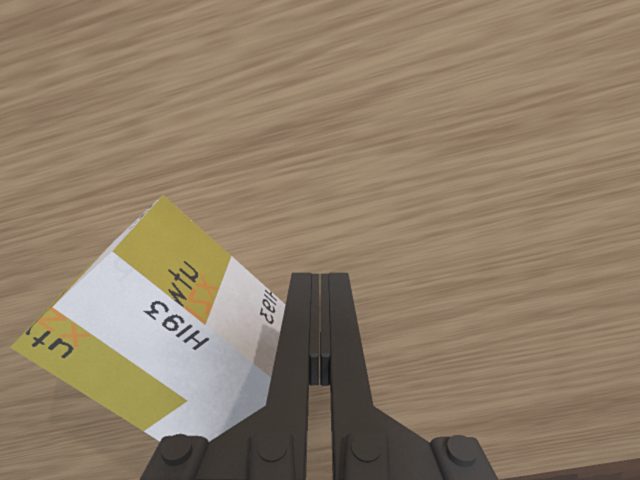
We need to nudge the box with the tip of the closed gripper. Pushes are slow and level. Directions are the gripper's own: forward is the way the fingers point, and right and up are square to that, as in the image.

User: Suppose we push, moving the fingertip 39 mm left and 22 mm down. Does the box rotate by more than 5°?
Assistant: No

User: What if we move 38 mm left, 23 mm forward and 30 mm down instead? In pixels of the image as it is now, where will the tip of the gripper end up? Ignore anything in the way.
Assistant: [215, 318]

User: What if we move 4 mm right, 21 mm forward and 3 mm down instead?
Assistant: [332, 257]

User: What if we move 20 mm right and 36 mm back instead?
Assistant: [416, 385]

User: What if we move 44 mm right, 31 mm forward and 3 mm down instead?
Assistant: [443, 244]

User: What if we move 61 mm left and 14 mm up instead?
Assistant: [92, 243]
